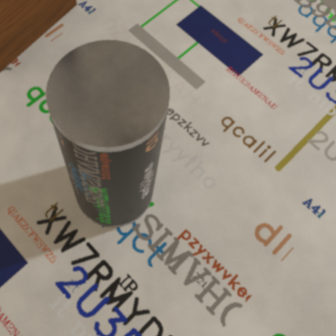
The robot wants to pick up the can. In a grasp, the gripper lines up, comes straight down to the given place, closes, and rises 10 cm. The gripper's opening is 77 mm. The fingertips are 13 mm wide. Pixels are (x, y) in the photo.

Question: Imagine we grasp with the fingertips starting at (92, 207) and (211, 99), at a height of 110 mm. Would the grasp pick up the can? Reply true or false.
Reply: false
